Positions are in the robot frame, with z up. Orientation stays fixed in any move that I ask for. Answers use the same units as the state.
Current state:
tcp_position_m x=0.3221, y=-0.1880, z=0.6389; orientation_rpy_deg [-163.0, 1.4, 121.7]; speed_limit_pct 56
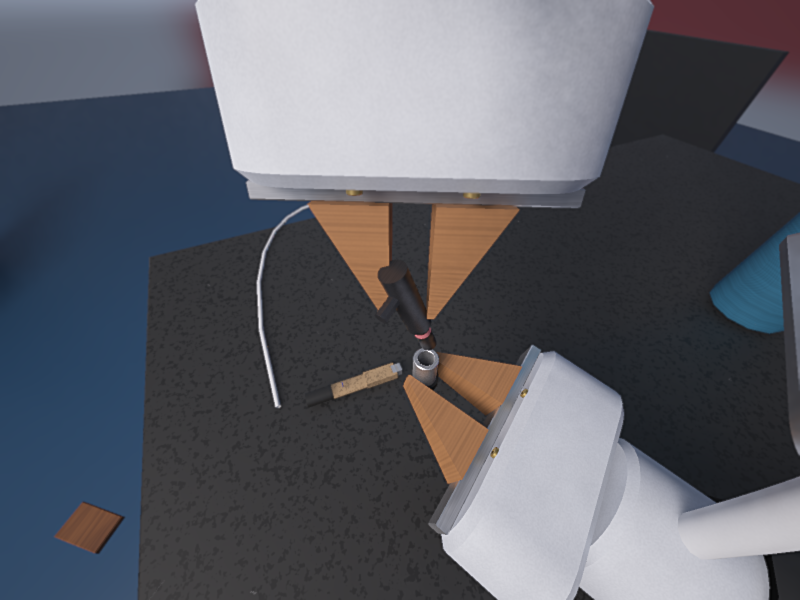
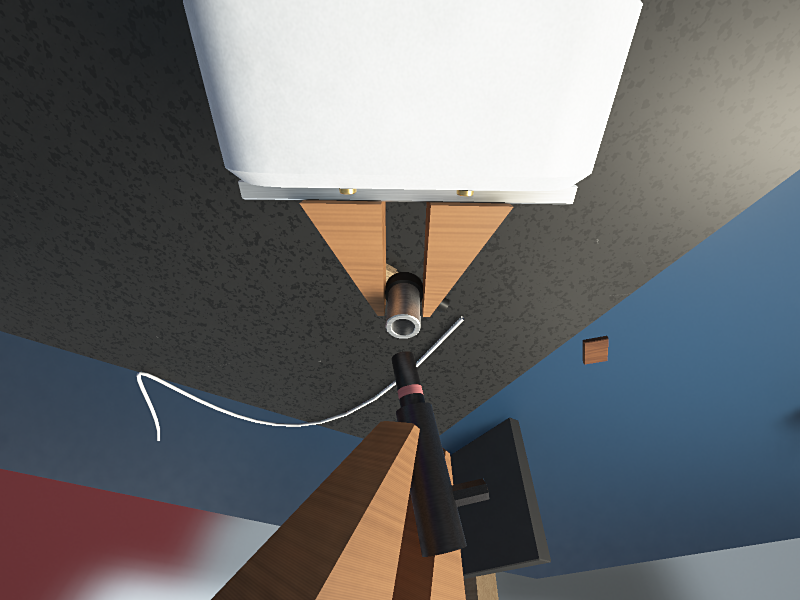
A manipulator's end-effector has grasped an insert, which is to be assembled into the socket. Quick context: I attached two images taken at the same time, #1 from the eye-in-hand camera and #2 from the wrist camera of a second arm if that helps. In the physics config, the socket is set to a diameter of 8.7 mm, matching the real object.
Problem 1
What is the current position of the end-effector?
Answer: x=0.3221, y=-0.1880, z=0.6389
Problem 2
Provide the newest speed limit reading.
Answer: 56%
